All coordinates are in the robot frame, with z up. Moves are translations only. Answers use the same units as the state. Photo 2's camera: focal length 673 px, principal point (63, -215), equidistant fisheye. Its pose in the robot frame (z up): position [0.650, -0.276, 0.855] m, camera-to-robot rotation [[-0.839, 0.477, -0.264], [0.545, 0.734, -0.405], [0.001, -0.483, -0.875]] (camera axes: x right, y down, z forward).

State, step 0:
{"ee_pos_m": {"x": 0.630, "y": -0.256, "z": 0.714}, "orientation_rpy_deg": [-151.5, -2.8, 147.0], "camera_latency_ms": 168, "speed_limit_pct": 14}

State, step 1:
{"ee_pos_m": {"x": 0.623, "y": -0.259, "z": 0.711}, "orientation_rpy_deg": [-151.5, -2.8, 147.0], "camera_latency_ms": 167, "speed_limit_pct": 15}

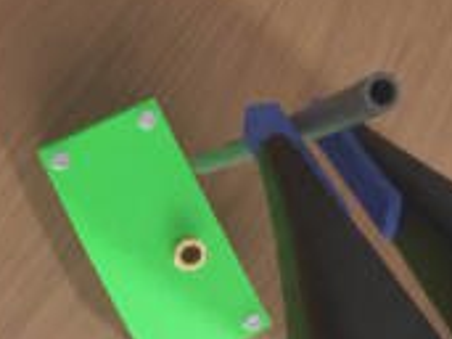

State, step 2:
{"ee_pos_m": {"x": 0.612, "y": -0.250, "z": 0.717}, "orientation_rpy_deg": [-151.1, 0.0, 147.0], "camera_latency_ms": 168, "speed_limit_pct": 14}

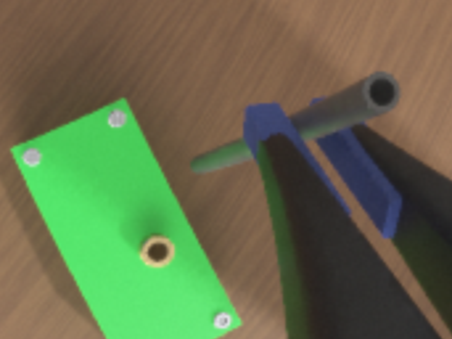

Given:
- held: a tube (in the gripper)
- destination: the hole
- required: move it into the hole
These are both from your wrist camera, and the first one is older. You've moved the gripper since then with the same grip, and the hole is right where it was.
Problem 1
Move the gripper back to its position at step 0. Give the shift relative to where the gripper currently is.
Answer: {"x": 0.018, "y": -0.006, "z": -0.003}

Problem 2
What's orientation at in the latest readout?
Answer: [-151.1, 0.0, 147.0]
